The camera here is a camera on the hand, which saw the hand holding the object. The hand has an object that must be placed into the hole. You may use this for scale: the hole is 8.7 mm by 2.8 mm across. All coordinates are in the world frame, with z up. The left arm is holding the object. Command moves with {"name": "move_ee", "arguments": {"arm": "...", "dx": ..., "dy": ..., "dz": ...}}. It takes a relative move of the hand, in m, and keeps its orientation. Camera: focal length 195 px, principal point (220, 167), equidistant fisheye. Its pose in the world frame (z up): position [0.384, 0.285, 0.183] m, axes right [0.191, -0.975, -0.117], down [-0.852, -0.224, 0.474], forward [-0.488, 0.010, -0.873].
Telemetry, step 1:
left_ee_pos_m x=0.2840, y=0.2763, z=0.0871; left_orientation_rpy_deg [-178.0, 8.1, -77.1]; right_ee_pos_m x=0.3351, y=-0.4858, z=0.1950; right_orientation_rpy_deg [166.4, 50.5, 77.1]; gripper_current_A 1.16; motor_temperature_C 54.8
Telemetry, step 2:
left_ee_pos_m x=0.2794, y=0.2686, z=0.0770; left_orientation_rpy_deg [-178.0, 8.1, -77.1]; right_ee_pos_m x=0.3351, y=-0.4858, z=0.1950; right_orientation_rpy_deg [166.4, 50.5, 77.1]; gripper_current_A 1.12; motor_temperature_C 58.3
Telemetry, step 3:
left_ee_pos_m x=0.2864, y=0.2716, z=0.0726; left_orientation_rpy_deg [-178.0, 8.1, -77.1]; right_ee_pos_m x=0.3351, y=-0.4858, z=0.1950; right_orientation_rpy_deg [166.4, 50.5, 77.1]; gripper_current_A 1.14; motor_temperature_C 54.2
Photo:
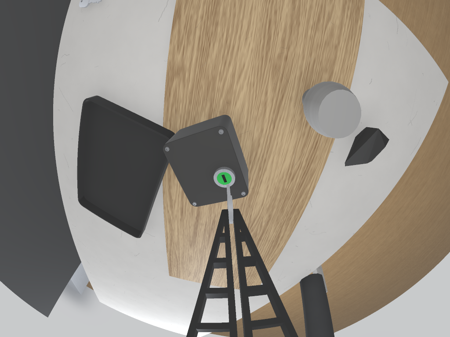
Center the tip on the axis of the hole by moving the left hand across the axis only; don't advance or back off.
{"name": "move_ee", "arguments": {"arm": "left", "dx": -0.0014, "dy": 0.0044, "dz": 0.0000}}
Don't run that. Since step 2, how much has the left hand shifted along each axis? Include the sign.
x=0.0070, y=0.0030, z=-0.0044
